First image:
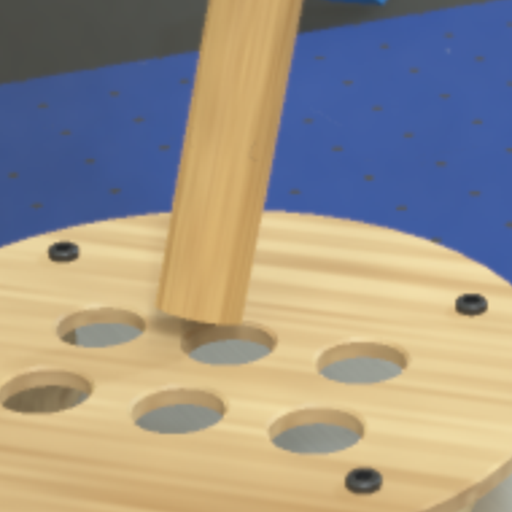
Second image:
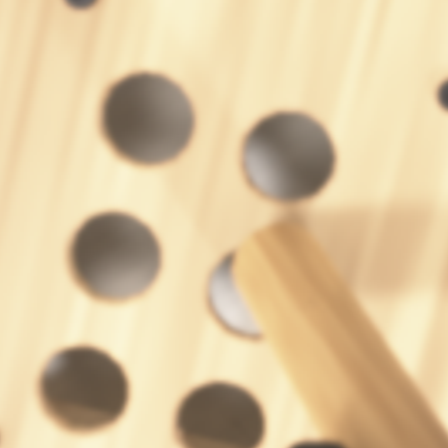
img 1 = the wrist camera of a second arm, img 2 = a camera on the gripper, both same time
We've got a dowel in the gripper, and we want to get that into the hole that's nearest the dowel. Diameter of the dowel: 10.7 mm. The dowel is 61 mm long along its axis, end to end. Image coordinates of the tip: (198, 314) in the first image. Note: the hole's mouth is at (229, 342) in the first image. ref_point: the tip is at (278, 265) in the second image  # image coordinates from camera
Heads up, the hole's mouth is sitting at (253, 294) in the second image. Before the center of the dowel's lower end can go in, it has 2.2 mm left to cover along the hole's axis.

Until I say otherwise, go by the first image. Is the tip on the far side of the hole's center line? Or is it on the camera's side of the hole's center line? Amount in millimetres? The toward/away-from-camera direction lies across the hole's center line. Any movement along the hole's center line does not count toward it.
3.6 mm to the far side

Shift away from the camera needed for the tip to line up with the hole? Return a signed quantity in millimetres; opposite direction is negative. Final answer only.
-3.6
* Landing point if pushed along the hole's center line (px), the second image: (280, 261)

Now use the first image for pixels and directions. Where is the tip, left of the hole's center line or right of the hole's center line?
Left
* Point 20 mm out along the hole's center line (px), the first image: (219, 188)
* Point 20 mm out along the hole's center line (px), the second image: (233, 336)
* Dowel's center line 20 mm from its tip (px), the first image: (228, 149)

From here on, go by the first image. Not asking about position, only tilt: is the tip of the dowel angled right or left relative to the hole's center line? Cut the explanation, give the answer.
Left

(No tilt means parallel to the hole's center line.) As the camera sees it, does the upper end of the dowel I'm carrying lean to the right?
Yes
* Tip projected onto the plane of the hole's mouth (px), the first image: (199, 329)

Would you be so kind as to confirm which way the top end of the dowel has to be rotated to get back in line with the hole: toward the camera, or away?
Toward

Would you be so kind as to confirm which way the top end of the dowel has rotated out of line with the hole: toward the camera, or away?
Away
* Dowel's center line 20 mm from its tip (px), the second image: (324, 340)

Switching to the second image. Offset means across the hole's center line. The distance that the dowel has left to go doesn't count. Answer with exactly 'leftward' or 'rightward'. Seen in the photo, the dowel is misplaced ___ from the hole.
rightward

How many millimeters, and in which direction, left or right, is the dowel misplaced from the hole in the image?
3.2 mm, right
